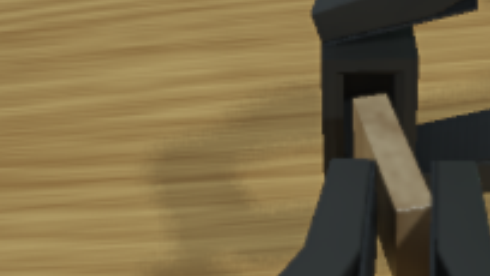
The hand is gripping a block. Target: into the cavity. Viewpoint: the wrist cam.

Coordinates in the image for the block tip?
[369, 133]
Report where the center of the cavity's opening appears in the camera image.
[369, 124]
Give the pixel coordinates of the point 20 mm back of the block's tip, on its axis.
[395, 200]
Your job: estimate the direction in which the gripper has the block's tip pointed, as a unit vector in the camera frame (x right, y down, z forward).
[-0.30, -0.50, 0.81]
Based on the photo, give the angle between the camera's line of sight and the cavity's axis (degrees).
34
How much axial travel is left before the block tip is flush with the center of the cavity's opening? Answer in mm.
9.6 mm
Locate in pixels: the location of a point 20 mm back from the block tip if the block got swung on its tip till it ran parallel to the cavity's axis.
[376, 197]
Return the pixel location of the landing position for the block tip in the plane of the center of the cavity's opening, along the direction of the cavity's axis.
[367, 106]
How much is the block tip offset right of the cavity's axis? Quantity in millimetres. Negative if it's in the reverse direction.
-0.1
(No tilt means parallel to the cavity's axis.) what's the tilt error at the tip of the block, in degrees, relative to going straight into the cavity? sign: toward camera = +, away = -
+3°
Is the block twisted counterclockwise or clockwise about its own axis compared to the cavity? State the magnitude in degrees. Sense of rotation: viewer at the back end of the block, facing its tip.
1° counterclockwise
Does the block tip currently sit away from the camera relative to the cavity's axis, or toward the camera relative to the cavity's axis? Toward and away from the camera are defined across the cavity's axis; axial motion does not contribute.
toward
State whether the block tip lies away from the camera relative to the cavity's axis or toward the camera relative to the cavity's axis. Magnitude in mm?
4.4 mm toward
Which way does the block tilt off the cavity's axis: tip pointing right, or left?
left
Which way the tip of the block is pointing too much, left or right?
It points too much to the left.
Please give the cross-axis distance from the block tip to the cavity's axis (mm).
4.4
